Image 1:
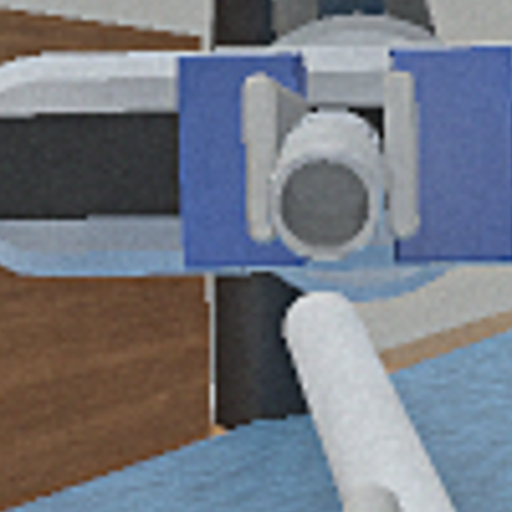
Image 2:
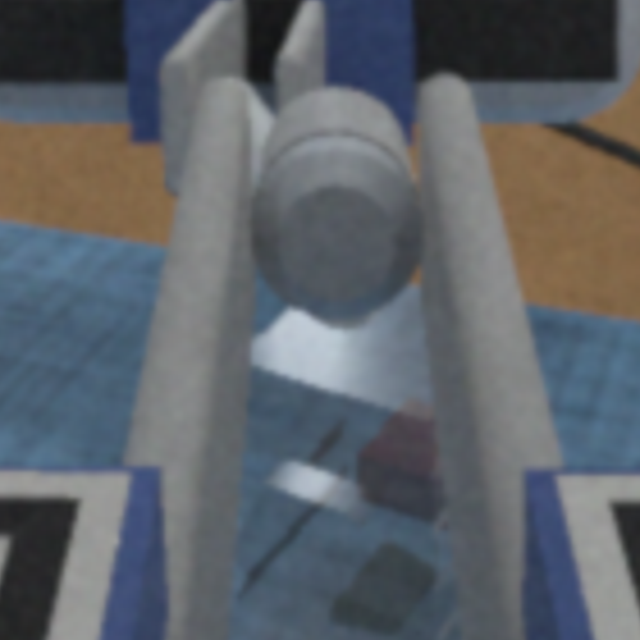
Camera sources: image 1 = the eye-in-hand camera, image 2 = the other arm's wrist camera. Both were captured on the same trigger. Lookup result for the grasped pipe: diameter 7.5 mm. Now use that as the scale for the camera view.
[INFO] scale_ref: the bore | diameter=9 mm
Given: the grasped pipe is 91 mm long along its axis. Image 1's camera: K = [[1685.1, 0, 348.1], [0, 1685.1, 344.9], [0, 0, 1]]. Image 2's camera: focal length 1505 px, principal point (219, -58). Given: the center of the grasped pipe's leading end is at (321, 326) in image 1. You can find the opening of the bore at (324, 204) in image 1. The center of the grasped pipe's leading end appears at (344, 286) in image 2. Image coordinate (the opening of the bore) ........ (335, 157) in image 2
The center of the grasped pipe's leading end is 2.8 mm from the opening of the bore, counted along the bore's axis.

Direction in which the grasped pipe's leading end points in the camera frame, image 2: [0.10, 0.06, -0.99]
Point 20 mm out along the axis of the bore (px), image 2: (334, 108)
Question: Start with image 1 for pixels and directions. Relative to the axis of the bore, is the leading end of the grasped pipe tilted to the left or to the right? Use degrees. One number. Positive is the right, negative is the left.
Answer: -10
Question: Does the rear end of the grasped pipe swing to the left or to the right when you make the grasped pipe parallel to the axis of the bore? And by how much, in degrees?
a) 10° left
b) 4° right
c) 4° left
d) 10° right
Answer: a
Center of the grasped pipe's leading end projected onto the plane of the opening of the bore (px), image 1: (322, 319)
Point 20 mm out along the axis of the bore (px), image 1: (314, 254)
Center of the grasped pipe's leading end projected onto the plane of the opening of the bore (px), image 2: (345, 297)
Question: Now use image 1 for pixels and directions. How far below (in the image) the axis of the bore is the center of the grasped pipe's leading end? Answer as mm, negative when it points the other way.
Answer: 11.7
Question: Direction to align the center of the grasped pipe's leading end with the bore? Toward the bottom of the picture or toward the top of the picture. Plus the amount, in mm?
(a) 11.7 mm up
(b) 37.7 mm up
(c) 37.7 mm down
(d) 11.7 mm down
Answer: a
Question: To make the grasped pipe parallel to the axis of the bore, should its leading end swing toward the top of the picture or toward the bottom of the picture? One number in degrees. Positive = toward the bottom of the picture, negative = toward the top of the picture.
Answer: 1
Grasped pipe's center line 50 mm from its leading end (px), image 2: (268, 163)
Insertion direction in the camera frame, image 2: [-0.07, 0.09, -0.99]
